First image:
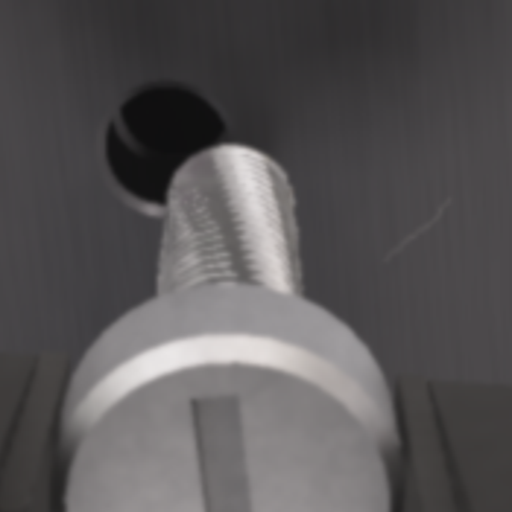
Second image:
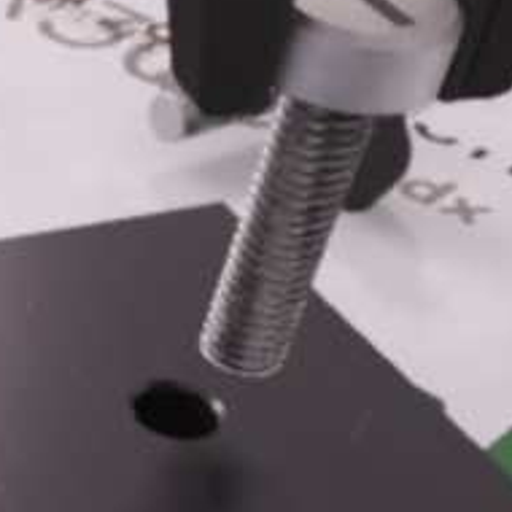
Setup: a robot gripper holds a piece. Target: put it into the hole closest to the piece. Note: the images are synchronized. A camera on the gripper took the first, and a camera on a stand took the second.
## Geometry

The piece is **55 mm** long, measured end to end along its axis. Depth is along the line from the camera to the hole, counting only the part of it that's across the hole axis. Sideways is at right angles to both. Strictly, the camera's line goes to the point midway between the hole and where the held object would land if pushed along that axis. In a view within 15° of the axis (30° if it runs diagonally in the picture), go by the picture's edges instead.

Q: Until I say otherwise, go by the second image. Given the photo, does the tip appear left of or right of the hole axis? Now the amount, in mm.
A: 6.5 mm right
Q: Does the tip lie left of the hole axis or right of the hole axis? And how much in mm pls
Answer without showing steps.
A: 6.5 mm right
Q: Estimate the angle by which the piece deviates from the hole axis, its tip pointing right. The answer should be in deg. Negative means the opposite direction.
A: -2
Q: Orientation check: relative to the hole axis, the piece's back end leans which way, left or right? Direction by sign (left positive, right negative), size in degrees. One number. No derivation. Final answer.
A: -2
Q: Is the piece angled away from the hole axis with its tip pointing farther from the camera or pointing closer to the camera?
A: Farther
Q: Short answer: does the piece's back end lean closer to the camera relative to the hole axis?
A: Yes
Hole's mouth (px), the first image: (167, 149)
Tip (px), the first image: (230, 202)
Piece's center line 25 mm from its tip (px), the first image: (229, 311)
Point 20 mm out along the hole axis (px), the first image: (155, 211)
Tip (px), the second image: (240, 353)
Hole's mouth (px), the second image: (176, 409)
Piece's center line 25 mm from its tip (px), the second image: (291, 208)
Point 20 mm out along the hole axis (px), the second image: (206, 299)
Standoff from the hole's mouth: 11.0 mm
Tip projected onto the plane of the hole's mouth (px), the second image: (222, 412)
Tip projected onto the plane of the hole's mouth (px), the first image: (232, 168)
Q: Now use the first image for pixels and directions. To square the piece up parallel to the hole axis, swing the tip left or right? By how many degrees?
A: 1° right
